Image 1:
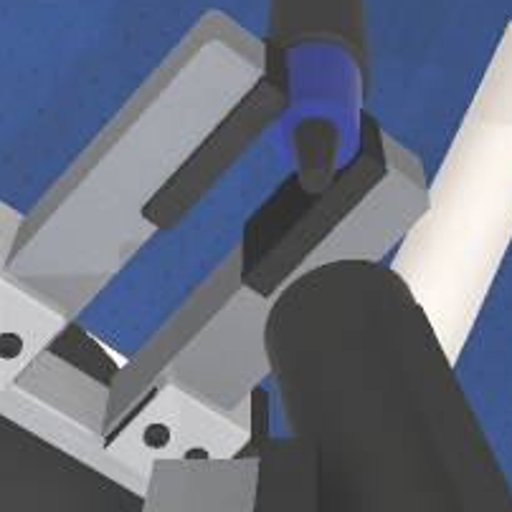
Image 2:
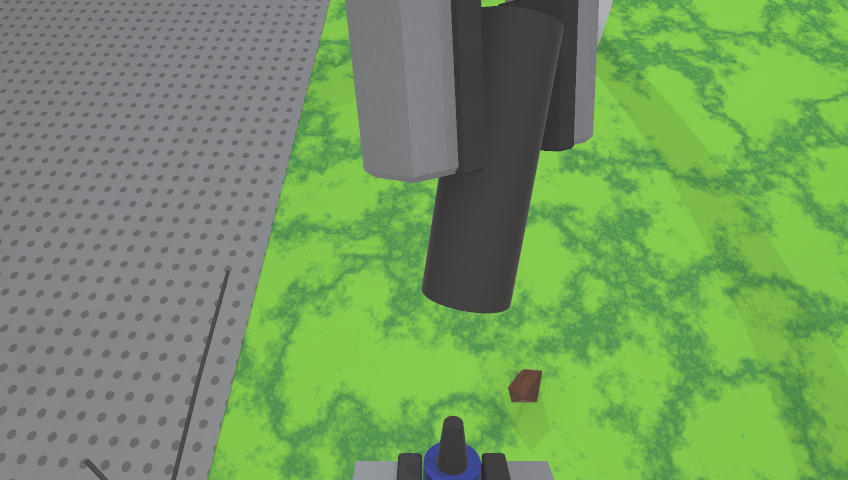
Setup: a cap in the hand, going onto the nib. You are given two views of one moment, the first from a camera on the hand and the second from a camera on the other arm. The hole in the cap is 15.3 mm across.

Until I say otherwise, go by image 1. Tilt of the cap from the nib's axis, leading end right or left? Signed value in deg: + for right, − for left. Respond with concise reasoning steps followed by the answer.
Leading end at (340, 324)
20 mm back along its center line: (388, 453)
If it were straight, that would be at (343, 464)
The difference has a component of 45.2 px right
At about 10.06 px/mm, that's 45.2 / 10.06 = 4.5 mm
Its back end leans asin(4.5 / 20) = 13° that way, so its leading end points left
Answer: -13
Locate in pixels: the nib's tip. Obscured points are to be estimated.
(315, 181)
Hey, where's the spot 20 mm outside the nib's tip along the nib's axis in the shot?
(315, 275)
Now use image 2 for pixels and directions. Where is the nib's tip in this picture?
(453, 422)
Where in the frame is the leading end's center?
(465, 297)
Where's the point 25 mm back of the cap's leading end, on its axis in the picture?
(487, 172)
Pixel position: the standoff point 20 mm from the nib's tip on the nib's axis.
(455, 343)
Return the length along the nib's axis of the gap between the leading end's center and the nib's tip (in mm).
29.3
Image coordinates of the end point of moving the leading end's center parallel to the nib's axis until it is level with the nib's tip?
(461, 415)
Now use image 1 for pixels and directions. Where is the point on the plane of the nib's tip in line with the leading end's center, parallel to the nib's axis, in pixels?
(336, 177)
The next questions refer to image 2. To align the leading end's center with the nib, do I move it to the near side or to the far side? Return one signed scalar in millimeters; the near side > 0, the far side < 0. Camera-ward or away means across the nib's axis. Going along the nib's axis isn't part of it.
2.5
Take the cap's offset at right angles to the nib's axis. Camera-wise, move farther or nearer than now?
Nearer
